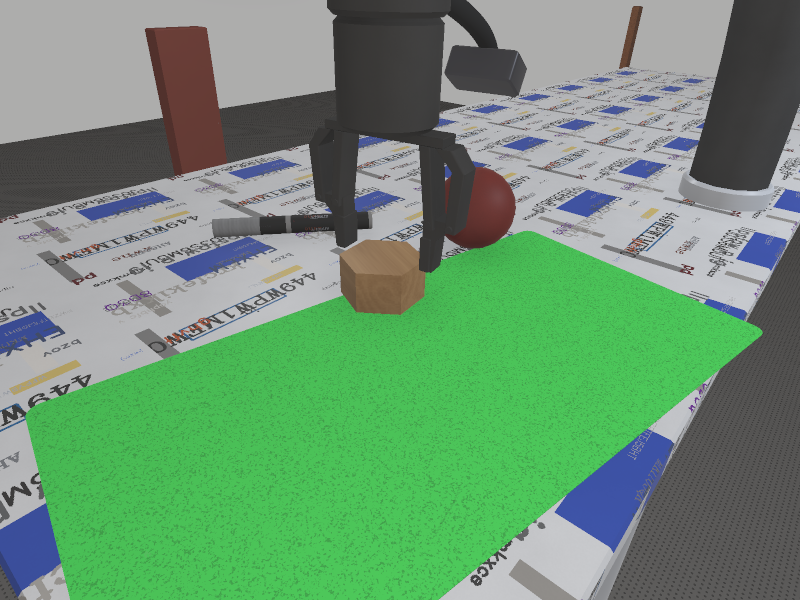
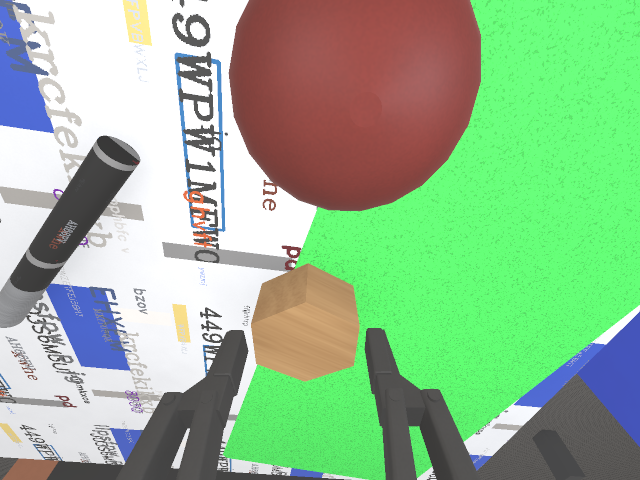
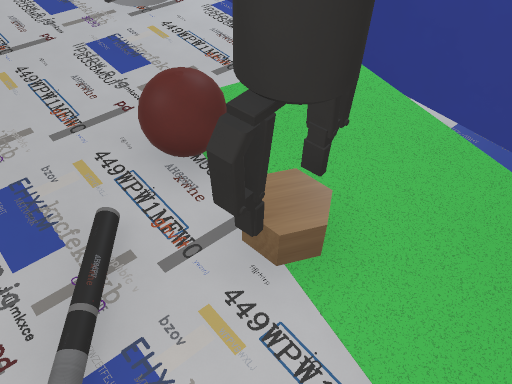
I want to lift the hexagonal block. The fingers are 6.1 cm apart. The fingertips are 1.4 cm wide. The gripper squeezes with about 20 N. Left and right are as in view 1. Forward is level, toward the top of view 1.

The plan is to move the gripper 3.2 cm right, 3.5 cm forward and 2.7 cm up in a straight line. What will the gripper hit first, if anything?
Nothing
